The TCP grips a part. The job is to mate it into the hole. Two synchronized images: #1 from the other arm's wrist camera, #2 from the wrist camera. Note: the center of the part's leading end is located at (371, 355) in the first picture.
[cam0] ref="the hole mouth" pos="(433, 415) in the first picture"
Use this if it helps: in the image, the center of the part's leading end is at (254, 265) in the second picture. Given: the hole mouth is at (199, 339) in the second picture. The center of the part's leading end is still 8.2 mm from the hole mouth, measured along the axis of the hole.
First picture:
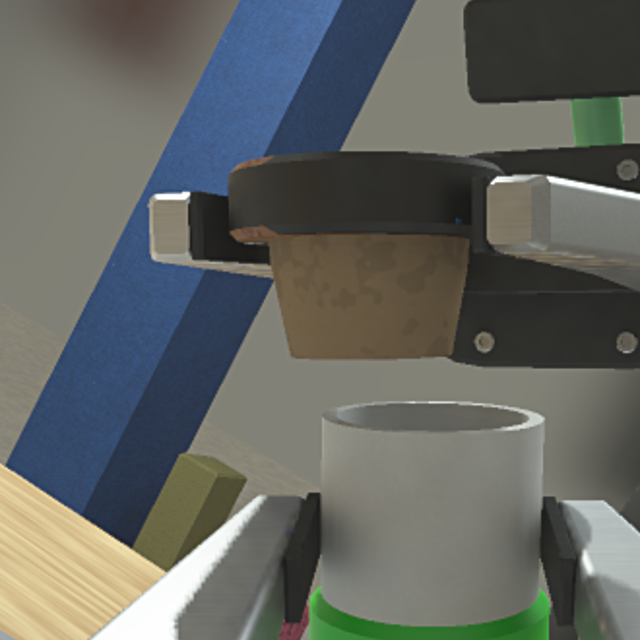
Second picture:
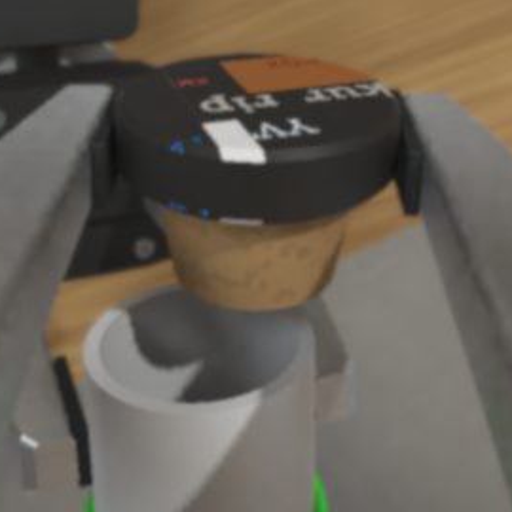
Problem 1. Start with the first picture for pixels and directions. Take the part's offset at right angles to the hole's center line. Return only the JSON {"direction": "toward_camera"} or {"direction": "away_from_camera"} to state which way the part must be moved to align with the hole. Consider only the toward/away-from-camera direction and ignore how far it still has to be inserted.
{"direction": "away_from_camera"}
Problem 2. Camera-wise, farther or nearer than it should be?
Nearer
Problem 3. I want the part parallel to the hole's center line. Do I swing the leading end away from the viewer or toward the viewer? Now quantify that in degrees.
away, 2°
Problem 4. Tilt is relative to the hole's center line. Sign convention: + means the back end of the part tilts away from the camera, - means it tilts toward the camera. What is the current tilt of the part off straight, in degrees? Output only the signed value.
+2
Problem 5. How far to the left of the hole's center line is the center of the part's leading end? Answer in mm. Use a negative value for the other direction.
8.3
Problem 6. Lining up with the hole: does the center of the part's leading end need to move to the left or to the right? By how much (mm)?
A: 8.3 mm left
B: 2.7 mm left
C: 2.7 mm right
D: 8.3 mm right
D
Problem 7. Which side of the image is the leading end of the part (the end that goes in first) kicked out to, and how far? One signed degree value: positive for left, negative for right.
-2°
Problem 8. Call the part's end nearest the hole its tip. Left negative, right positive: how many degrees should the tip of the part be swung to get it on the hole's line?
-2°
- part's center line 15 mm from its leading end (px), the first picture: (369, 240)
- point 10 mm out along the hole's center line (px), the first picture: (434, 341)
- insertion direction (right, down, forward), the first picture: [-0.02, 0.99, 0.12]
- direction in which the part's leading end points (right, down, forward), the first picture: [0.01, 1.00, 0.09]
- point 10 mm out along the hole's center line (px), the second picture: (197, 270)
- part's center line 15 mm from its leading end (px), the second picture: (256, 161)
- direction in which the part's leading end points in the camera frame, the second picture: [-0.02, 0.96, 0.28]
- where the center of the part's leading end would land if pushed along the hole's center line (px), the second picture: (255, 320)
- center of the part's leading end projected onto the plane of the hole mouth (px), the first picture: (371, 416)
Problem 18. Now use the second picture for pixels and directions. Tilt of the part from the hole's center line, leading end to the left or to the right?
left
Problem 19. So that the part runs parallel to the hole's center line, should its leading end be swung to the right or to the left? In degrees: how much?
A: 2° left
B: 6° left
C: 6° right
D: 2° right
D
